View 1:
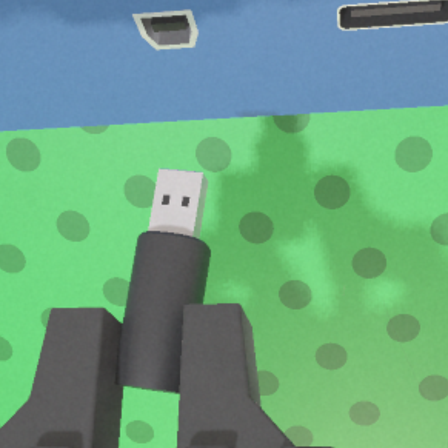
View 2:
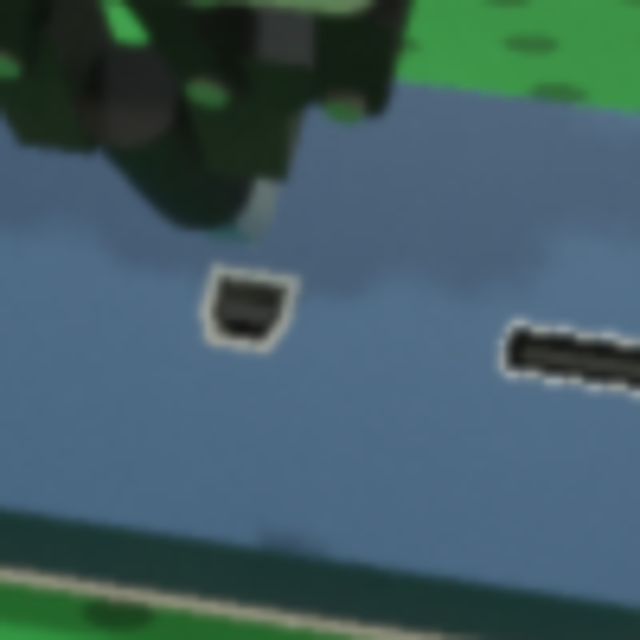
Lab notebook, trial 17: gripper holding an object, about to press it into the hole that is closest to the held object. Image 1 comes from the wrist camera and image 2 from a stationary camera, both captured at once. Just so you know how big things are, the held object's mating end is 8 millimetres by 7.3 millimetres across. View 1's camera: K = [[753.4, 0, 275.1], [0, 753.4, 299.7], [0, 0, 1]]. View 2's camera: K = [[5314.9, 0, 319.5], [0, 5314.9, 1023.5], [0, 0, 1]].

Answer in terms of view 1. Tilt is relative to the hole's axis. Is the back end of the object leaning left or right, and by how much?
Left, 6°

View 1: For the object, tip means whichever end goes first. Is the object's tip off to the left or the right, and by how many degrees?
The right, 6°

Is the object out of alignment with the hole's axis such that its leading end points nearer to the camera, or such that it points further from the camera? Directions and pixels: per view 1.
Nearer

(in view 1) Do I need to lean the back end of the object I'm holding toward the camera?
Yes.

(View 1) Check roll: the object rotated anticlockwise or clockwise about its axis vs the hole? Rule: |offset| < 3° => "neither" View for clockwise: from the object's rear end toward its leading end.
neither

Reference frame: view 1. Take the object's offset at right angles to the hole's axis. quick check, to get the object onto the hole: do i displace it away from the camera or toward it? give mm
toward the camera, 1 mm
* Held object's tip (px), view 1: (186, 176)
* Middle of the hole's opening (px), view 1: (168, 30)
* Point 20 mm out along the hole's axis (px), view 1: (161, 121)
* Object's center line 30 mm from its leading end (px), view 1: (158, 342)
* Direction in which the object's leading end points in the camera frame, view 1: [0.14, -0.98, 0.17]
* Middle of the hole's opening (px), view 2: (247, 310)
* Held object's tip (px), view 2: (241, 214)
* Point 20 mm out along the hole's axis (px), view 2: (221, 233)
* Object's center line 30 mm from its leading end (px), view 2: (154, 120)
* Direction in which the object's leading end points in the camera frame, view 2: [0.31, 0.21, 0.93]
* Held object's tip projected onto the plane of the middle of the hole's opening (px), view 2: (278, 331)
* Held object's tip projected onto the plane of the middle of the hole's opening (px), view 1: (194, 36)
